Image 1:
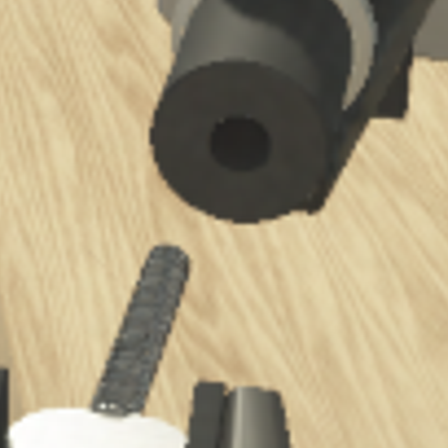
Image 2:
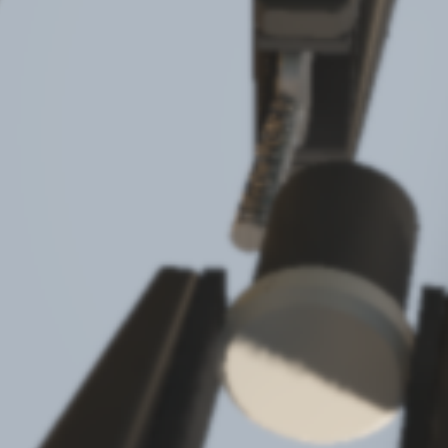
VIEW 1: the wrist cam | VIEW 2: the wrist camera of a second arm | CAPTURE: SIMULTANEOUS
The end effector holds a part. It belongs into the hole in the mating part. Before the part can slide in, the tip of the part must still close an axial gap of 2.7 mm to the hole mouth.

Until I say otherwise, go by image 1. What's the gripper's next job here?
Move the part 0.3 cm to the right and 1.1 cm nearer to the camera. Then push it straight in.
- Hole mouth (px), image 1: (239, 145)
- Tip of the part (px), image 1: (168, 263)
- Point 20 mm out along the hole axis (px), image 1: (202, 266)
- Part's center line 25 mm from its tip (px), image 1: (111, 423)
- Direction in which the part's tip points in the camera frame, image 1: [0.11, -0.48, 0.87]
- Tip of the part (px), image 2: (247, 238)
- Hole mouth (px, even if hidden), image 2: (345, 220)
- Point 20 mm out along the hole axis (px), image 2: (367, 115)
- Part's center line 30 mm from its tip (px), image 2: (294, 89)
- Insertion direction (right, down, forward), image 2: [-0.05, 0.53, -0.84]
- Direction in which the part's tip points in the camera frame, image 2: [-0.06, 0.52, -0.85]
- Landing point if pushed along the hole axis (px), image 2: (243, 253)
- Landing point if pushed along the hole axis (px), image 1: (174, 247)
